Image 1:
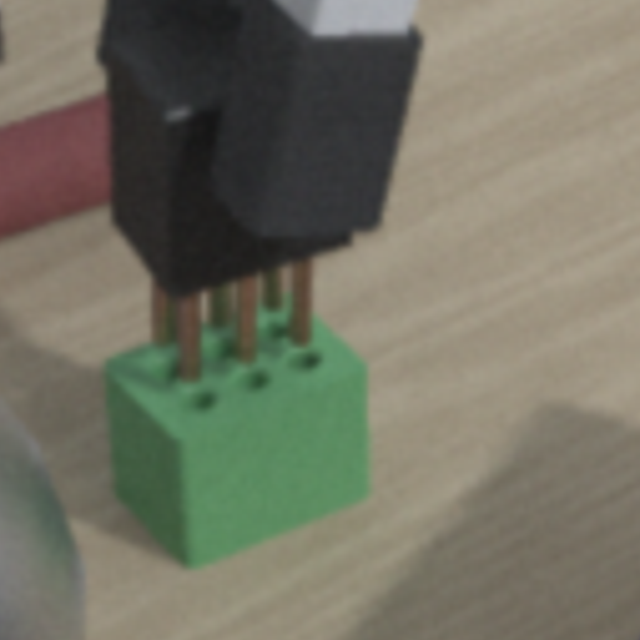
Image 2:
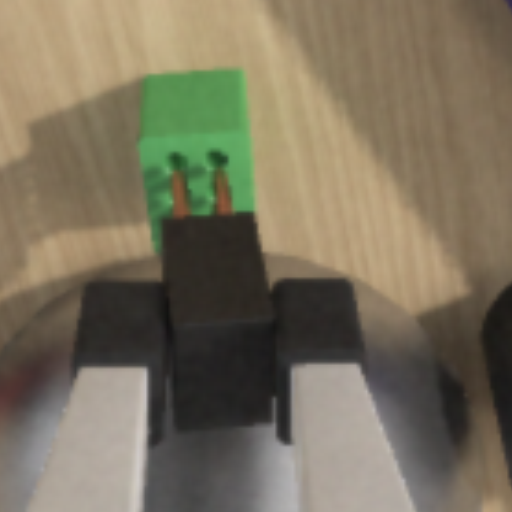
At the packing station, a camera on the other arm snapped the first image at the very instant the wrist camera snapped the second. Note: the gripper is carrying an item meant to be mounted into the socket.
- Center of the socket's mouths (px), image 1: [235, 363]
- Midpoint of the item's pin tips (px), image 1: [232, 339]
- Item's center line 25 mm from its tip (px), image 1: [231, 98]
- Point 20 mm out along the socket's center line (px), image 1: [224, 163]
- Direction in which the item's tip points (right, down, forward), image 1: [-0.06, 0.74, 0.67]
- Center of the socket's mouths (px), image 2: [199, 194]
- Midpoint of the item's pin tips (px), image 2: [199, 207]
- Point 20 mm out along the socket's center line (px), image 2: [198, 302]
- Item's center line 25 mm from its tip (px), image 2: [219, 348]
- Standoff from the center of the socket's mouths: 3 mm
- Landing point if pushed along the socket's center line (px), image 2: [199, 194]
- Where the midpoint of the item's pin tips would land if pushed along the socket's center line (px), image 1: [233, 364]

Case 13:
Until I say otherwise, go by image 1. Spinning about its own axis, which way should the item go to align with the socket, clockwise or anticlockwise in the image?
It should go anticlockwise.

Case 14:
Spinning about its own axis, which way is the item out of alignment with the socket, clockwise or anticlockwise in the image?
It's out clockwise.

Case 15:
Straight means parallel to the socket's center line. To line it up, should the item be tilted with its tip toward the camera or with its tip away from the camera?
Tilt it 5° with its tip toward the camera.
